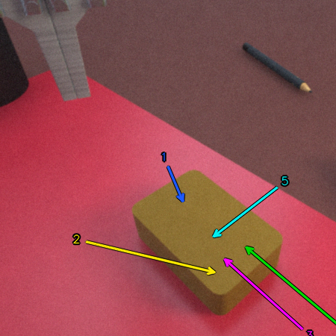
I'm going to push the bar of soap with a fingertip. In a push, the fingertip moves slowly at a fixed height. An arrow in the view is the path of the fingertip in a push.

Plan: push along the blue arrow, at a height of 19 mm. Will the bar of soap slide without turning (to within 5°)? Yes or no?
Yes
